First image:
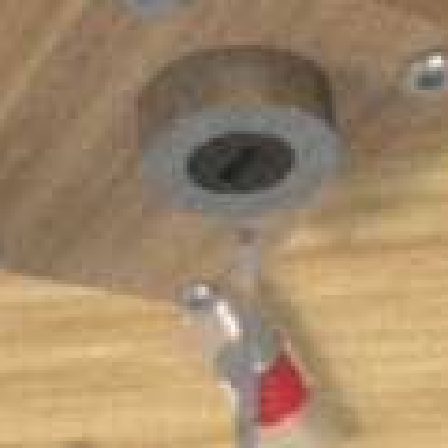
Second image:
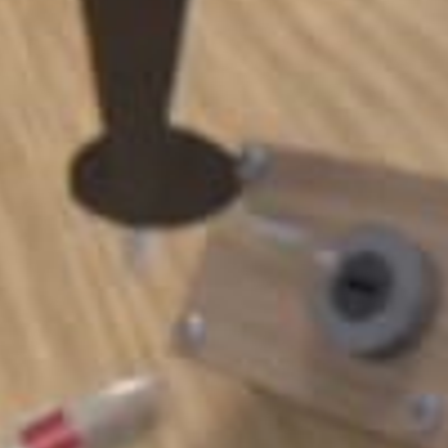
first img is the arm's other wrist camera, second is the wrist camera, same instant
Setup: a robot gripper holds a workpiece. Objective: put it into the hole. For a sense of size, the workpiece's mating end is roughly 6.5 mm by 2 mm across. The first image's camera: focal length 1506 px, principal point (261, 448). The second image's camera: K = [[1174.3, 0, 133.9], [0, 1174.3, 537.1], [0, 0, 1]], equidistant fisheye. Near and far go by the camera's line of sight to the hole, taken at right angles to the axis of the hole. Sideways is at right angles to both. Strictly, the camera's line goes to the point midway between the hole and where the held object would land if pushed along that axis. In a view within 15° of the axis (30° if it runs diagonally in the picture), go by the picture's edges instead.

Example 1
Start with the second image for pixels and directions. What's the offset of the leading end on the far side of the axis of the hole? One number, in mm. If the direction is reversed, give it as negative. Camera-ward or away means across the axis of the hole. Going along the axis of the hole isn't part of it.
-1
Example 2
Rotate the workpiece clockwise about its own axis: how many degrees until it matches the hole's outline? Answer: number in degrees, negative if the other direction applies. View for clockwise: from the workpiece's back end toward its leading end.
30.1
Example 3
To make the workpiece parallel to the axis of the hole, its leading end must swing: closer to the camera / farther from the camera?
farther
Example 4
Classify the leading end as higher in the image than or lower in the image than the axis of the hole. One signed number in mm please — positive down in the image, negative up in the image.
-1
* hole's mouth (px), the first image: (240, 164)
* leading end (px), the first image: (246, 230)
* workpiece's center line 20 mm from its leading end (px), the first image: (245, 405)
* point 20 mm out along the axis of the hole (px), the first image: (257, 321)
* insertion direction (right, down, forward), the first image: [-0.10, -0.92, 0.39]
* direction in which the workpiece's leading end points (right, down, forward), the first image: [0.00, -0.97, 0.25]
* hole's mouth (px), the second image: (361, 286)
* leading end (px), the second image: (336, 269)
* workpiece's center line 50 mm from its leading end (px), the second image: (90, 150)
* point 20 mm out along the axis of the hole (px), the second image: (294, 250)
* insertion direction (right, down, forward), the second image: [0.66, 0.11, 0.74]
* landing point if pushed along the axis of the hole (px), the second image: (364, 284)
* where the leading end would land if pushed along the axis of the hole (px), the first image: (239, 160)
